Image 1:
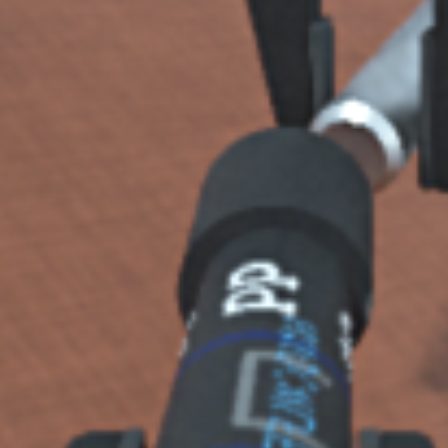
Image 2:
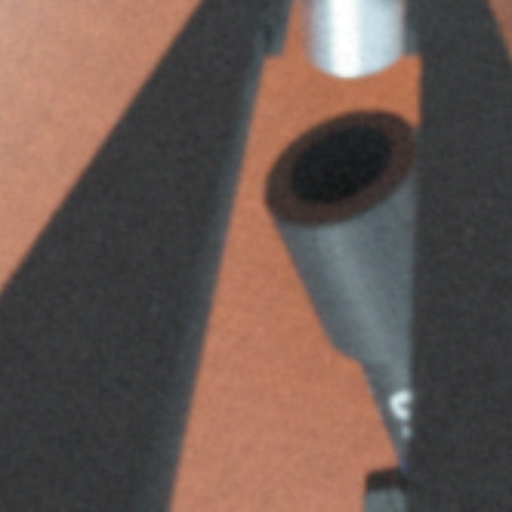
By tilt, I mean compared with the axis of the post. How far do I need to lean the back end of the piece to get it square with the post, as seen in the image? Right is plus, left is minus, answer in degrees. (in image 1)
-16.9°
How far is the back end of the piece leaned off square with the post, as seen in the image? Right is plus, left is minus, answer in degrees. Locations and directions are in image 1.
16.9°
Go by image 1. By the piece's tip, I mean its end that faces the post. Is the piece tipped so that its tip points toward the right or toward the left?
Its tip points toward the left.
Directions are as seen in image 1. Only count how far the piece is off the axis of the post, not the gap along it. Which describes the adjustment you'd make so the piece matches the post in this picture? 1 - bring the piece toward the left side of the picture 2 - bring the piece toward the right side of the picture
2
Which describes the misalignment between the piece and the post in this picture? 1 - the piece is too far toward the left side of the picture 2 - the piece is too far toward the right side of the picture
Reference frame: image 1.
1
